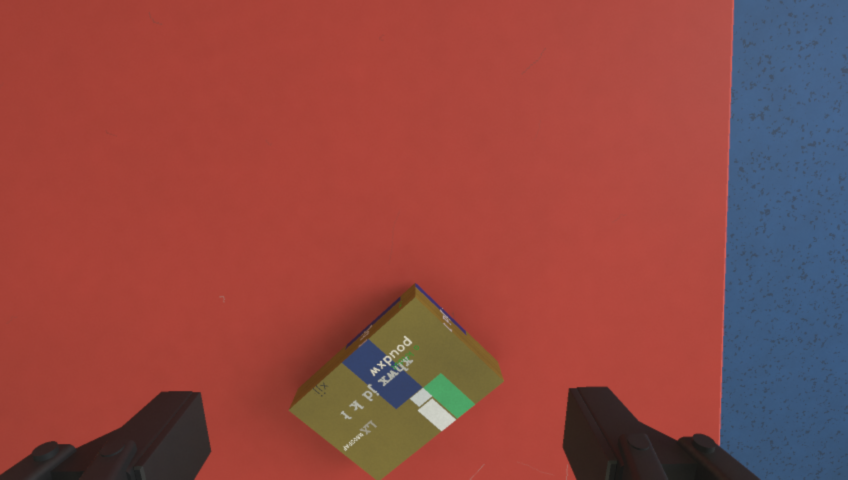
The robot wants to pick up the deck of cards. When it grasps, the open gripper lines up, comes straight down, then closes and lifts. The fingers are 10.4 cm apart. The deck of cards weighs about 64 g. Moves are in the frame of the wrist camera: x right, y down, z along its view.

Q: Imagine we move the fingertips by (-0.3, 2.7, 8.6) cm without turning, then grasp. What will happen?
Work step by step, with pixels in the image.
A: Open fingertips: (290, 402) and (501, 400)
Their height above the table: 0.7 cm
Way in: clear.
The fingers overlap it by 1.0 cm from their tips.
Width at the pads: 9.1 cm
Once gripped, the pads press on it about 15° from head-on.
Weight: about 64 g
Center of mass: (396, 385), 1.2 cm horizontally from the middle of where it's gripped
The pads can hold that.
Answer: It's held firmly, and lifts cleanly.

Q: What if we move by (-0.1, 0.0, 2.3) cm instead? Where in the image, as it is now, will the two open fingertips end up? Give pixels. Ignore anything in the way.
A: (237, 393) and (539, 389)
